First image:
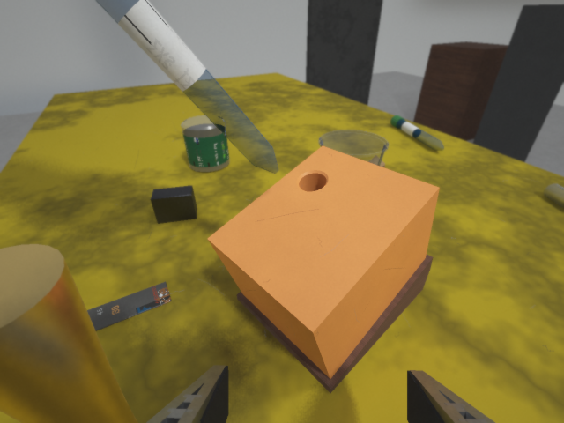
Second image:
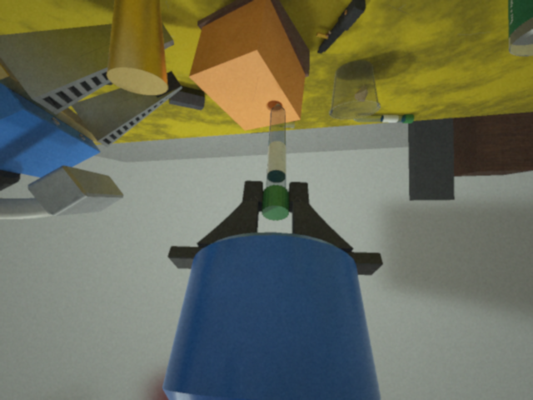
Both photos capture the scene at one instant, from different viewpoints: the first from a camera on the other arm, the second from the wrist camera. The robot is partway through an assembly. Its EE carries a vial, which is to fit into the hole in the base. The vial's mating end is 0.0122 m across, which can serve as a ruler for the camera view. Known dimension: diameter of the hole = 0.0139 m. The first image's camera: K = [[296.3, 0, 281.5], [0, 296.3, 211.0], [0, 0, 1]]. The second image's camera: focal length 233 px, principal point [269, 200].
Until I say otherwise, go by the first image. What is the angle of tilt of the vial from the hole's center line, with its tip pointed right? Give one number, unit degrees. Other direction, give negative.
22

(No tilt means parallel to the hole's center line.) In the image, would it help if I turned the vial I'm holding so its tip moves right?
No
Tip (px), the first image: [276, 171]
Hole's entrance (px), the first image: [312, 180]
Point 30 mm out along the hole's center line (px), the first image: [301, 127]
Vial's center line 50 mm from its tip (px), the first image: [199, 85]
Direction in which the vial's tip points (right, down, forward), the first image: [0.57, 0.56, 0.60]
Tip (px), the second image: [278, 105]
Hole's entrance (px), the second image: [274, 106]
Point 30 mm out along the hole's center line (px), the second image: [270, 135]
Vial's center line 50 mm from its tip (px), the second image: [277, 145]
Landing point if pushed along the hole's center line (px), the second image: [279, 94]
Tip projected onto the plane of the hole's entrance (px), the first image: [280, 186]

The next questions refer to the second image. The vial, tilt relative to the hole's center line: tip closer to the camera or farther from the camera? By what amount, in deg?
Farther, 22 degrees
